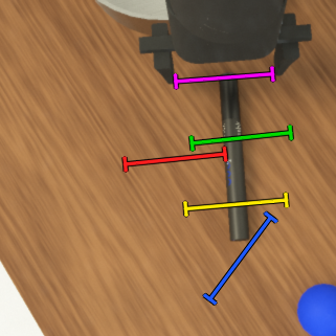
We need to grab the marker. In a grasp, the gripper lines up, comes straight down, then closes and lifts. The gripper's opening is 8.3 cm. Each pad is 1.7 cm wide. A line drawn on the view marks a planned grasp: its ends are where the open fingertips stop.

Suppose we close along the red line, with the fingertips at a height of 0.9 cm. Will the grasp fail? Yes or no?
Yes
